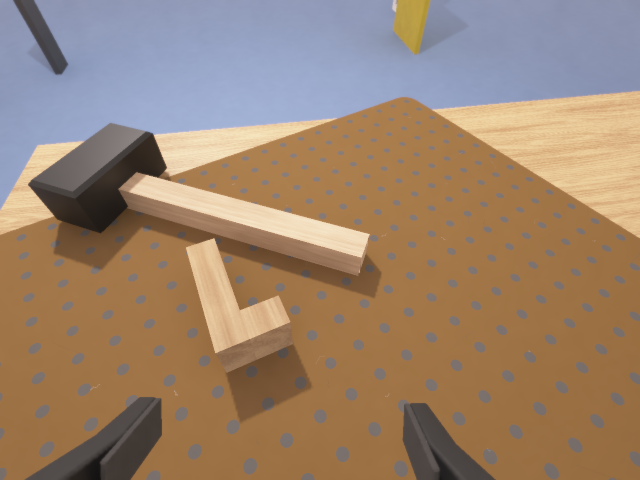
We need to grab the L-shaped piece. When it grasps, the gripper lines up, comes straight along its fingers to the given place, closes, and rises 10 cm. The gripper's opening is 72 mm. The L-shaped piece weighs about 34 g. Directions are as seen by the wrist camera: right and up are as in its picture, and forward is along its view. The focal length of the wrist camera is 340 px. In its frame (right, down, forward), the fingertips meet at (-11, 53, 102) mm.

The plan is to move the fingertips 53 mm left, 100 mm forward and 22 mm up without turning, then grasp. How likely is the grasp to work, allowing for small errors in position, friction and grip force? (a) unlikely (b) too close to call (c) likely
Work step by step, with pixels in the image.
Open fingertips: (150, 291) and (272, 294)
Their height above the table: 29 mm
Way in: a finger hits the L-shaped piece at (281, 308).
Answer: a

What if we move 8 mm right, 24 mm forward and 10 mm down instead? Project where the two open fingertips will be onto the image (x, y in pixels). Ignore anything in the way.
(214, 408) and (408, 412)

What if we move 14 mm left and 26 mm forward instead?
(156, 379) and (348, 384)

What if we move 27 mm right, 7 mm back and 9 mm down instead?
(248, 463) and (507, 468)

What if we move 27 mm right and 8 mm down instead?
(253, 441) and (494, 447)

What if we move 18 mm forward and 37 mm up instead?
(185, 285) and (390, 290)

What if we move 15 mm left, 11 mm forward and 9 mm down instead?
(132, 425) and (349, 430)

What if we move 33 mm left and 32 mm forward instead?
(116, 374) and (299, 378)
